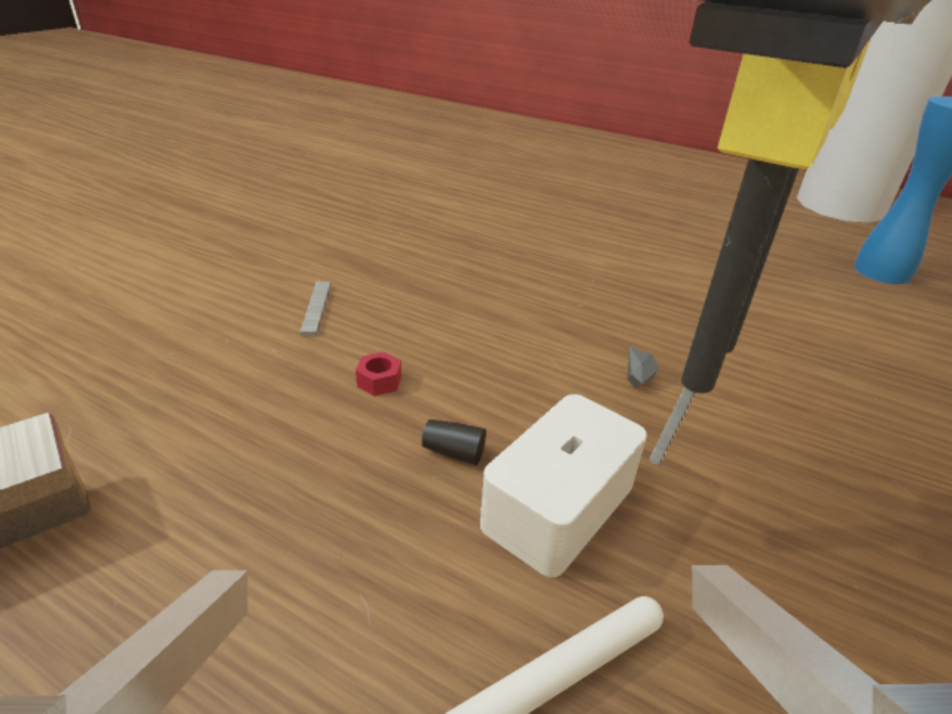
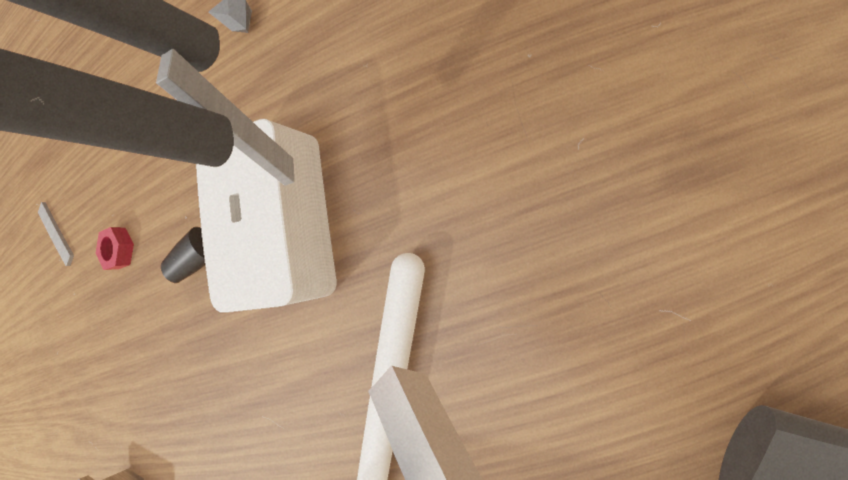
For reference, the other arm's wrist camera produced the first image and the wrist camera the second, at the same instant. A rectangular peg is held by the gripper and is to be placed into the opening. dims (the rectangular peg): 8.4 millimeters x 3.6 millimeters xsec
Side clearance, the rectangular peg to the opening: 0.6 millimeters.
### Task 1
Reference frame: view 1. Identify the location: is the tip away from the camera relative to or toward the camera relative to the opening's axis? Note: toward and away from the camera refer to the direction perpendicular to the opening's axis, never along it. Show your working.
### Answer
View 1: tip at [656, 459], opening at [571, 445]
View 2: tip at [289, 171], opening at [235, 207]
Let g be the gap along the axis, d the offset away from view 1's camera, and s the offset to the right in view 1
s ≈ 28.9 mm
In view 1 it looks 1.1 mm out along the axis: 0.73 g + 0.68 d - 0.06 s = 1.1
In view 2 it looks -11.5 mm across the axis (down is positive): -0.82 d - 0.57 s = -11.5
Solving: g = 9.5 mm, d = -6.1 mm
So: Toward

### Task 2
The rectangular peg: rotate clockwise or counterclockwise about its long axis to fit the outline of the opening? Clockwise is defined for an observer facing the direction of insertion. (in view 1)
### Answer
Clockwise

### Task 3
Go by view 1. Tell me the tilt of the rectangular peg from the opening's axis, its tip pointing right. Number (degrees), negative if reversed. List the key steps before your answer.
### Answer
Tip at [656, 459]
20 mm back along its center line: [680, 409]
If it were straight, that would be at [669, 414]
The difference has a component of 10.6 px right
At about 3.29 px/mm, that's 10.6 / 3.29 = 3.2 mm
Its back end leans asin(3.2 / 20) = 9° that way, so its tip points left
So: -9

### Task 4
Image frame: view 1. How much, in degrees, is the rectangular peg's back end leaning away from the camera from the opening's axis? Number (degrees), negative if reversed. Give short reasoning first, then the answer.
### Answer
Tip at [656, 459]
20 mm back along its center line: [680, 409]
If it were straight, that would be at [669, 414]
The difference has a component of 10.5 px away from the camera
At about 1.95 px/mm, that's 10.5 / 1.95 = 5.4 mm
Its back end leans asin(5.4 / 20) = 16° that way, so its tip points toward the camera
So: +16
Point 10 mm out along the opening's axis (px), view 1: [575, 424]
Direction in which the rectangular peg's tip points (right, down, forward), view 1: [-0.28, 0.88, 0.39]
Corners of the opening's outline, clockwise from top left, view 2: [228, 195], [239, 192], [242, 220], [231, 223]
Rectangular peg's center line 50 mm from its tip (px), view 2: [171, 71]
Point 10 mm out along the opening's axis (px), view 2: [214, 206]
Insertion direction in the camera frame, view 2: [0.31, 0.00, 0.95]
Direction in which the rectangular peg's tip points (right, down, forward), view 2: [0.28, 0.31, 0.91]
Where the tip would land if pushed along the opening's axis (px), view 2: [306, 175]
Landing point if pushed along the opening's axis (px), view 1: [650, 478]

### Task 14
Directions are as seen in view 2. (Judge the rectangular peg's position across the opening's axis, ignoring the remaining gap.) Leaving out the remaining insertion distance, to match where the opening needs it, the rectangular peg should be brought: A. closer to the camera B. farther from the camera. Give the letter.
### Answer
B

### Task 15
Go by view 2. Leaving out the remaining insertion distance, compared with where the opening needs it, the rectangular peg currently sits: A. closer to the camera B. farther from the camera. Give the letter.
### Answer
A
